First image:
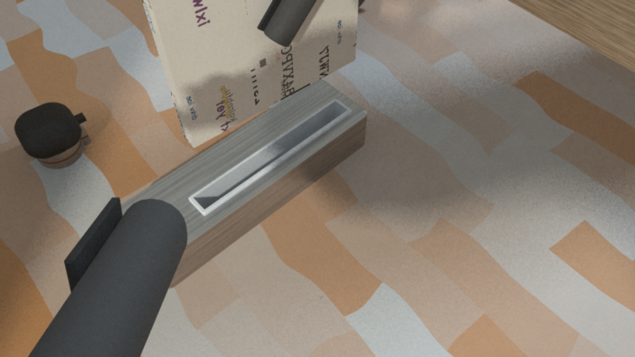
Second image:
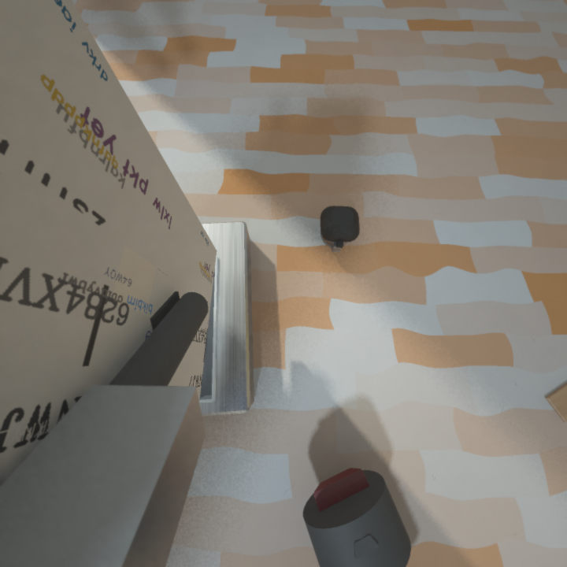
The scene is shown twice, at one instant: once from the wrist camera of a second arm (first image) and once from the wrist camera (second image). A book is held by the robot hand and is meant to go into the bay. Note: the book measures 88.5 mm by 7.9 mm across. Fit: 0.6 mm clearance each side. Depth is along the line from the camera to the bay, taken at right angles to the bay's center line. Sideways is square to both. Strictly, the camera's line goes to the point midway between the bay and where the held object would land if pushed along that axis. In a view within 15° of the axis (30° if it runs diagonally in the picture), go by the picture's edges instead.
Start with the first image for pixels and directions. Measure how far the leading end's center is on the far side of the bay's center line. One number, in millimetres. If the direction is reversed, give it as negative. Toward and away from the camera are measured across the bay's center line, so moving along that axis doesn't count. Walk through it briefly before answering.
The first image: leading end at (275, 98), bay at (275, 151)
The second image: leading end at (200, 327), bay at (206, 322)
Let g be the gap along the axis, d the offset away from the first image's camera, and s the offset to the right in the first image
s ≈ 2.7 mm
In the first image it looks 23.8 mm out along the axis: 0.65 g + 0.76 d - 0.01 s = 23.8
In the second image it looks 1.1 mm out along the axis: 0.33 g - 0.94 d + 0.1 s = 1.1
Solving: g = 26.7 mm, d = 8.5 mm
=> 8.5
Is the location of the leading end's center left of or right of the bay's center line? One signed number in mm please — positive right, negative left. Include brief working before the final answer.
Leading end at (275, 98), bay at (275, 151)
Gap along the axis ≈ 26.7 mm
Pushed straight in, it lands at (279, 137)
Its miss has a component of 5.5 px right
Scale that way ≈ 2.06 px/mm
Offset = 5.5 / 2.06 = 2.7 mm
=> 2.7
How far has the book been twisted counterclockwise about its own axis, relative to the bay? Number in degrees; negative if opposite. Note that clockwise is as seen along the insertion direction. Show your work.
Across its leading end, its midline runs from (190, 143) to (349, 57)
Matched to the bay, that would run from (195, 148) to (343, 54)
So it's rolled about 5° clockwise
=> -5
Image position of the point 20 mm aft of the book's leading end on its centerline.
(271, 63)
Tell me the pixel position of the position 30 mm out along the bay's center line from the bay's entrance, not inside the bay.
(269, 106)
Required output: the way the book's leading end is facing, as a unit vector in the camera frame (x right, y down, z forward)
[0.01, 0.61, 0.79]
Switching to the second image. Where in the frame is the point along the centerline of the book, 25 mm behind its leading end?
(182, 320)
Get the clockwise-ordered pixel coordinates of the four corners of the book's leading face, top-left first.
(205, 252), (215, 252), (195, 422), (182, 422)
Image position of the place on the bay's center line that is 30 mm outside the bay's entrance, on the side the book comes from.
(189, 314)
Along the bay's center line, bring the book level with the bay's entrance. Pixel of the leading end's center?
(214, 333)
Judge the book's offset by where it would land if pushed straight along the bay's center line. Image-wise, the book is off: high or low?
Low
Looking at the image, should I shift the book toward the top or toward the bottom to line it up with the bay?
Shift it toward the top of the image.
